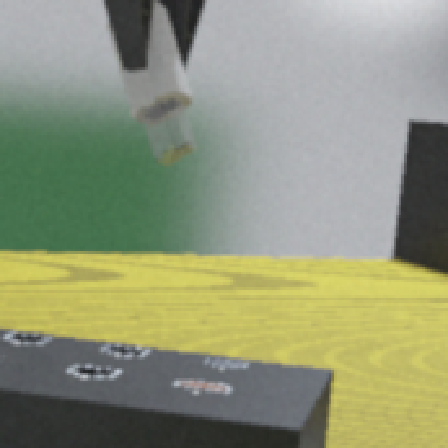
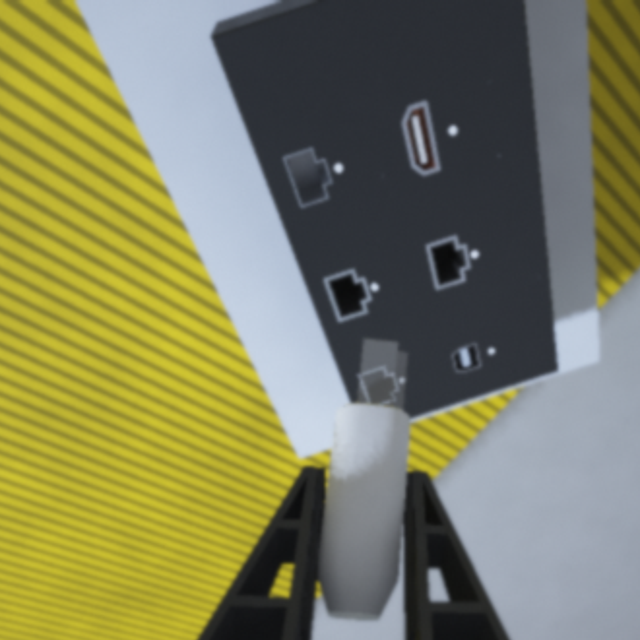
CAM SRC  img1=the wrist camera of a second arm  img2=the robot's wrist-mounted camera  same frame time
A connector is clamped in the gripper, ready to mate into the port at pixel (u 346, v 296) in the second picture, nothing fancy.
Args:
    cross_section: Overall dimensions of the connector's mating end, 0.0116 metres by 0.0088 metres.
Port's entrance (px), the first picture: (125, 350)
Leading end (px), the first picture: (176, 155)
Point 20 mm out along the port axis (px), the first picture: (128, 289)
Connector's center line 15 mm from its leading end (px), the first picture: (163, 109)
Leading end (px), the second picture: (379, 354)
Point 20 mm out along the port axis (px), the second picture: (355, 327)
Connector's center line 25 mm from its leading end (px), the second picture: (368, 472)
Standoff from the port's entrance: 62.4 mm
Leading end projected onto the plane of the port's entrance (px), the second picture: (343, 244)
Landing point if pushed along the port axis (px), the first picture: (165, 358)
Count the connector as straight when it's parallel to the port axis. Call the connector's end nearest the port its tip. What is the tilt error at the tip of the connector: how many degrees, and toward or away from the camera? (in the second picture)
27° toward the camera
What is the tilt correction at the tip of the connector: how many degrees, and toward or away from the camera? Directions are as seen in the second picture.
27° away from the camera
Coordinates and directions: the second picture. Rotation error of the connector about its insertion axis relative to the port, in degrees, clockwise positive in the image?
+18
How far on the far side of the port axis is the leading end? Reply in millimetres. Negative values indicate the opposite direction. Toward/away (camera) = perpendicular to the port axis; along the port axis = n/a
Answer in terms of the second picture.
-14.6
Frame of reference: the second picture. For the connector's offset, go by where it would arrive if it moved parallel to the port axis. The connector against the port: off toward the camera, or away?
toward the camera
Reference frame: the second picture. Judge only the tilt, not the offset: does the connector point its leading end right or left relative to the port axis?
Right
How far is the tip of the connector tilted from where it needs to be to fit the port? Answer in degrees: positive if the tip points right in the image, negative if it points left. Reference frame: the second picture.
+20°
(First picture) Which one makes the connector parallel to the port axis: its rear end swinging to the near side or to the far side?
Near side
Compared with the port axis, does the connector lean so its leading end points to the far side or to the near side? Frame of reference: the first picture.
Near side
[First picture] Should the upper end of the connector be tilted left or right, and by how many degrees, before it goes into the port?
Right, 18 degrees
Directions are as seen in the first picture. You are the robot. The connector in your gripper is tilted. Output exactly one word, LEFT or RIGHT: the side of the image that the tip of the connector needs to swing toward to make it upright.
LEFT
